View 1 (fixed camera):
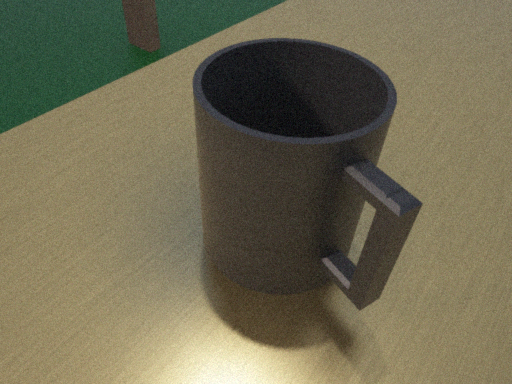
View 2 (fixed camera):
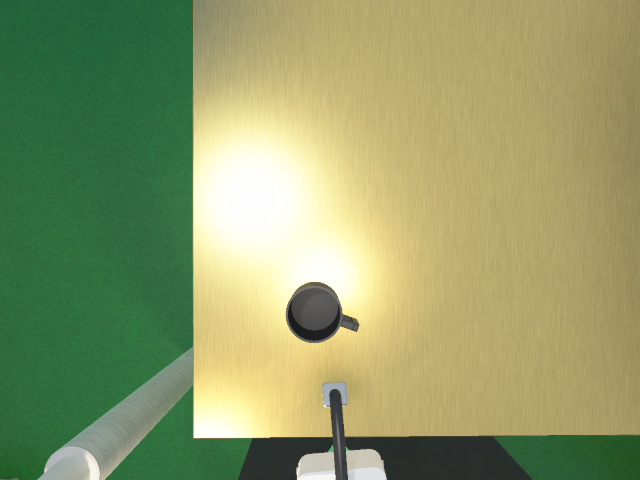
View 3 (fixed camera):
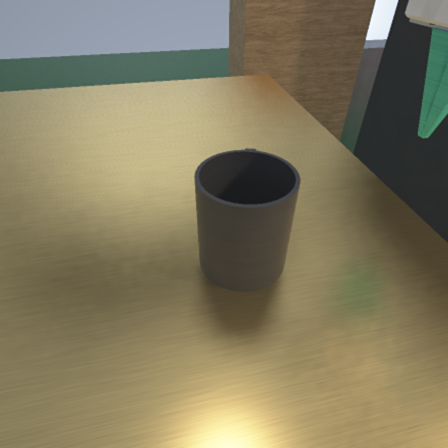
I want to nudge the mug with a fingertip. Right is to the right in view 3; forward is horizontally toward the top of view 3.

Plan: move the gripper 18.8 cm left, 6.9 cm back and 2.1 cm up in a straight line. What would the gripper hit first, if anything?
Nothing
